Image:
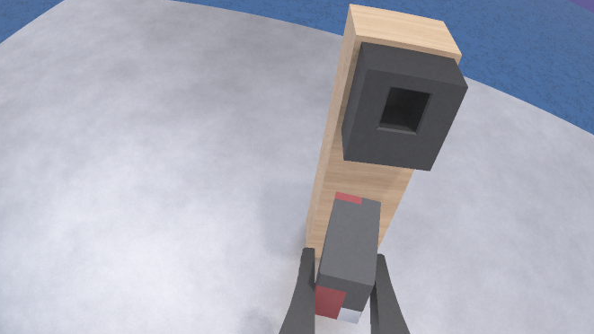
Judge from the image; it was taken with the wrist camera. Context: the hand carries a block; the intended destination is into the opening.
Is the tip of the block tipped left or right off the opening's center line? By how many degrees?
6° right

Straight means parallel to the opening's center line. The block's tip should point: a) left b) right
a

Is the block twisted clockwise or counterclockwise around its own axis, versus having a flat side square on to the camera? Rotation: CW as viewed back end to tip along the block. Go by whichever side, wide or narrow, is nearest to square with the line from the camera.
Clockwise

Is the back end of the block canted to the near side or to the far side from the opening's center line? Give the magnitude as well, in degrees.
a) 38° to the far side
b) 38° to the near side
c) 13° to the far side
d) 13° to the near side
d

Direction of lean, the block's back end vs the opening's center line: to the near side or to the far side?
Near side

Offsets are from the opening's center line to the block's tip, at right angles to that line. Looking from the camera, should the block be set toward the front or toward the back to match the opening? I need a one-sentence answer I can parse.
It should be set toward the front.
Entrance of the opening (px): (404, 111)
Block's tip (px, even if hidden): (352, 217)
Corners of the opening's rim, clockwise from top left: (391, 88), (430, 95), (415, 133), (378, 128)
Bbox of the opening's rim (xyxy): [378, 88, 430, 133]
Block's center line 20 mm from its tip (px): (346, 256)
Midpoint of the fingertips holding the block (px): (342, 253)
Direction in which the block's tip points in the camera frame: [0.22, -0.68, 0.70]

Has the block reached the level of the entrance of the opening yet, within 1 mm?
No
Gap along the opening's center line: 46 mm
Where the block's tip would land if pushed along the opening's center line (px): (345, 134)
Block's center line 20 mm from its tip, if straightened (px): (355, 264)
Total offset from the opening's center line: 27 mm
